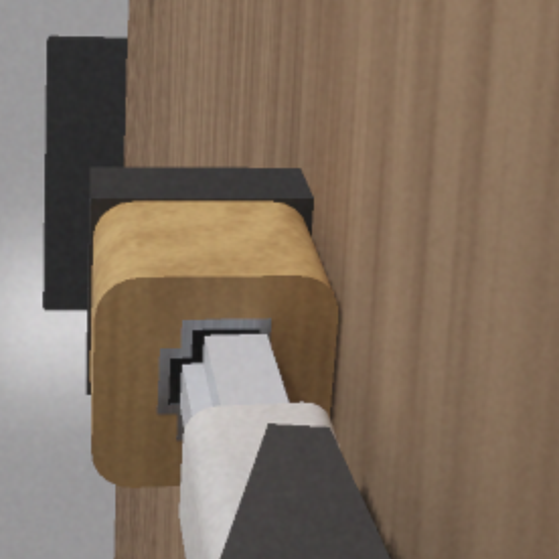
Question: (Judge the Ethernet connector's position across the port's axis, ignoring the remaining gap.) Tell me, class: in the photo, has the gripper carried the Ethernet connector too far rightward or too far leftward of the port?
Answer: It has carried it too far rightward.
